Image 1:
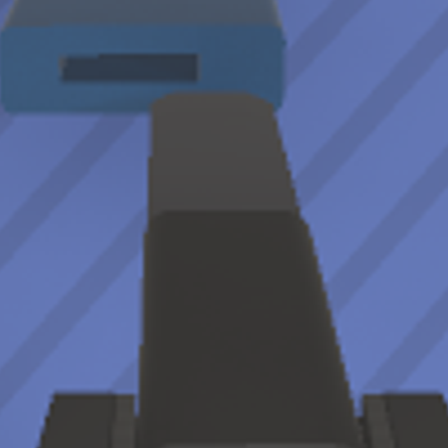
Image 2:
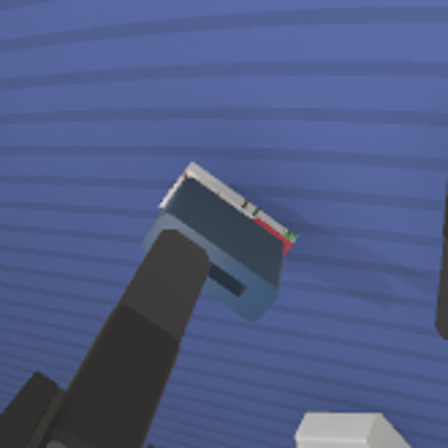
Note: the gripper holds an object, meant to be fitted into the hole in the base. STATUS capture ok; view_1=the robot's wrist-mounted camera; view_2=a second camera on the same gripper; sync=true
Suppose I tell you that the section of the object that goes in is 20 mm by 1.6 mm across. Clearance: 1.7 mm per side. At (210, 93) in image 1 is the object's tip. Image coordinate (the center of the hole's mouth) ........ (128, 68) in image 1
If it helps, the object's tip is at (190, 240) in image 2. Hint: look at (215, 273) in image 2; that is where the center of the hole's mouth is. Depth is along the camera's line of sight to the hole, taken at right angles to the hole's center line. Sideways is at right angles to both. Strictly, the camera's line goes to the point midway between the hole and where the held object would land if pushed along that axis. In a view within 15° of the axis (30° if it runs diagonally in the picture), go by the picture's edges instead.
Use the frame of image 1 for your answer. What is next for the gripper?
Tilt the object's back end 3° farther from the camera, pivoting on its tip. Shift the object 13.9 mm left and 4.2 mm closer to the camera. Then guide it straight in.
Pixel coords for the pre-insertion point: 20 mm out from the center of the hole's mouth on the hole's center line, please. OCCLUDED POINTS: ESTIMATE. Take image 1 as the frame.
(124, 108)
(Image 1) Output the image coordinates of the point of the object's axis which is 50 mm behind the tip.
(221, 198)
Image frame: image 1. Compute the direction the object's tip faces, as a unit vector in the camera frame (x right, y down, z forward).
[-0.01, -0.56, 0.83]
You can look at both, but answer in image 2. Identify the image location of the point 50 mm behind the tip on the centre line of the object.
(156, 306)
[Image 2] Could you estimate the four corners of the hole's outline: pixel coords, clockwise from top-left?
(191, 248), (247, 287), (239, 297), (183, 259)
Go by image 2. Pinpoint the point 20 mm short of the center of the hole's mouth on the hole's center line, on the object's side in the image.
(207, 297)
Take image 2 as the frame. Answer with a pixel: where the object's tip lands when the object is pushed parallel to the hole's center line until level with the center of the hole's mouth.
(190, 240)
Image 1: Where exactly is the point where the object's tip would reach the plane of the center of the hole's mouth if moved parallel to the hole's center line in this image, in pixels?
(210, 93)
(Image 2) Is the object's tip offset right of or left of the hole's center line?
left
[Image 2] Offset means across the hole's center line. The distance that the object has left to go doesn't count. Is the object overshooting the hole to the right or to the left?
left
